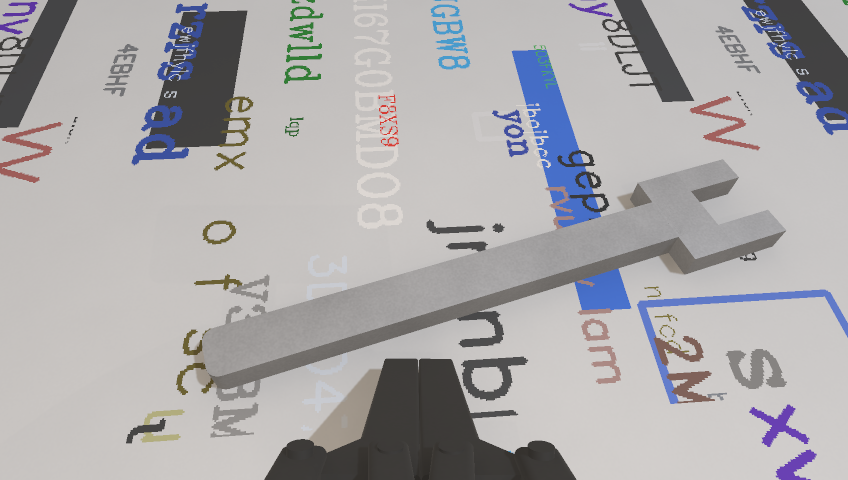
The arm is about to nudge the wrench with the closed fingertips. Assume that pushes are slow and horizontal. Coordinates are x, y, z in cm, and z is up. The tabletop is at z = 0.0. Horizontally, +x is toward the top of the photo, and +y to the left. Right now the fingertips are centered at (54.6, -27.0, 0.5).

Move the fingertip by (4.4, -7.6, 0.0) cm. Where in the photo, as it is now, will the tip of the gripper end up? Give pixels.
(659, 251)

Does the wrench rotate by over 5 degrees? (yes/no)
no
